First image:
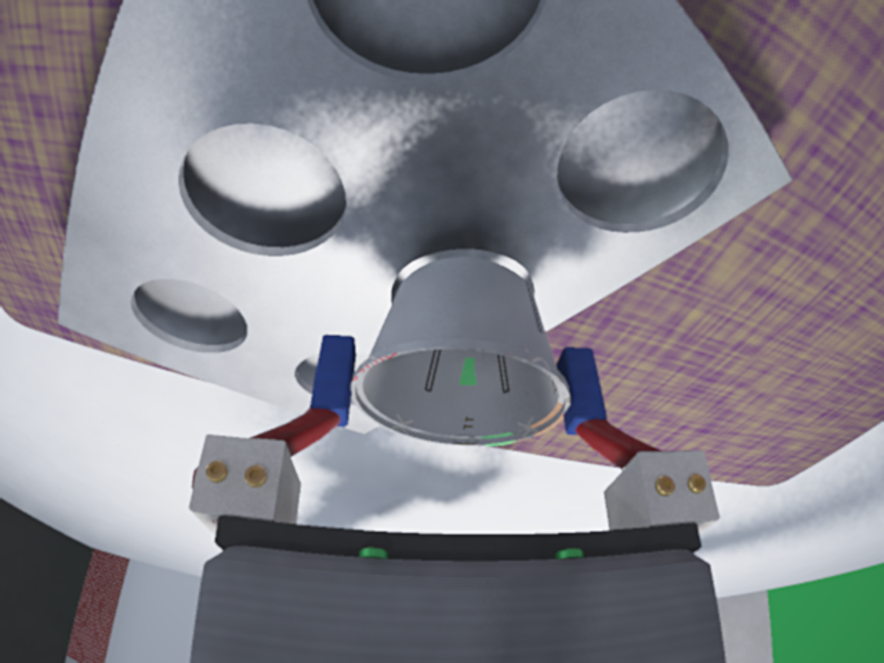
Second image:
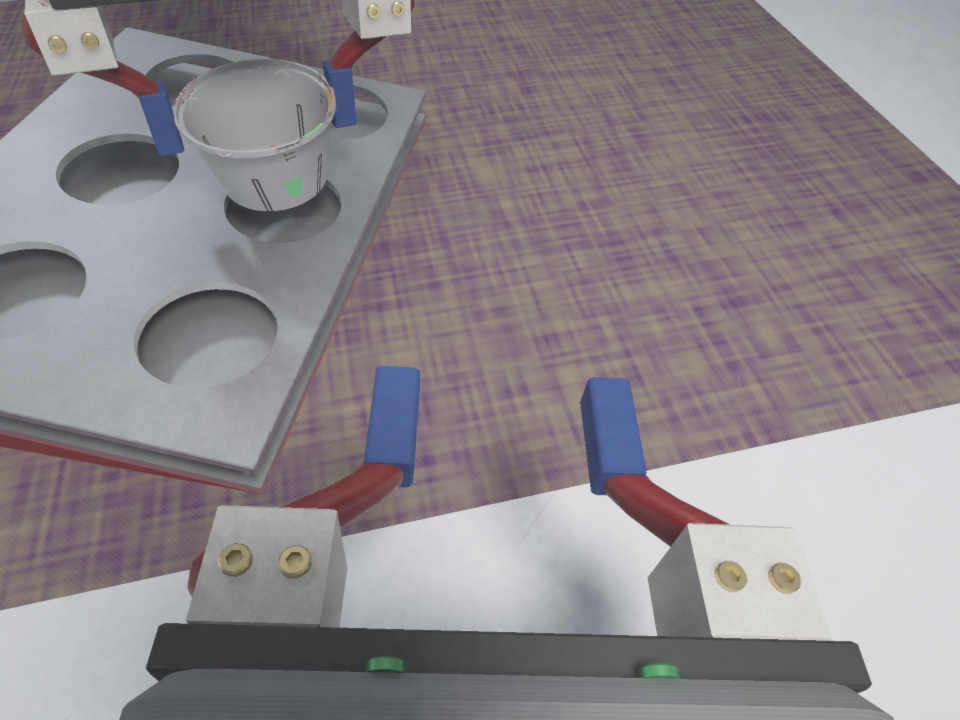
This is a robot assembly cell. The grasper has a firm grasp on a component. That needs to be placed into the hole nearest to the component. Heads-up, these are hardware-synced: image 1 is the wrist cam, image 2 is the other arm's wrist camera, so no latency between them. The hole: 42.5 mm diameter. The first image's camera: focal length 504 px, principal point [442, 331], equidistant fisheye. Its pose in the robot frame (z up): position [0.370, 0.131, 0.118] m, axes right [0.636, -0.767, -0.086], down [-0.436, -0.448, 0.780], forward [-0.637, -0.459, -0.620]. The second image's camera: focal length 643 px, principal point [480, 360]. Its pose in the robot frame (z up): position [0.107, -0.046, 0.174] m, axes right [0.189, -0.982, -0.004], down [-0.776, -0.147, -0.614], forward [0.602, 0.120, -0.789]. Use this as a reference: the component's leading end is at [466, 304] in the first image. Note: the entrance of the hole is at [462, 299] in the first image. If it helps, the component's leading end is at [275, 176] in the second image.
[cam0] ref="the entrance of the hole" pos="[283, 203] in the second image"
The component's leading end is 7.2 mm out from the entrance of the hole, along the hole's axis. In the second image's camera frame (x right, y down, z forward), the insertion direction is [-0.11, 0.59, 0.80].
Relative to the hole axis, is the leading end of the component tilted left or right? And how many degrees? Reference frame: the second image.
5° right

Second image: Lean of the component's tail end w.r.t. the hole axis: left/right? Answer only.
left

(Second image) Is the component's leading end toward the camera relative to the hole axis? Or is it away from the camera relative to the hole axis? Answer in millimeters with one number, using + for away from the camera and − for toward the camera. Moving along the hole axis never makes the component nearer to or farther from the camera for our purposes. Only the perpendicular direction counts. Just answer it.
6.9
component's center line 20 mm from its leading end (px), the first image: [462, 368]
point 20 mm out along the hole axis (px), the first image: [465, 358]
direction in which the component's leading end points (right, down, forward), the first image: [0.08, -0.82, 0.56]
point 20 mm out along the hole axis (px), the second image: [275, 158]
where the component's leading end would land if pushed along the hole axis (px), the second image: [278, 191]
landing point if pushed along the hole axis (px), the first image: [465, 284]
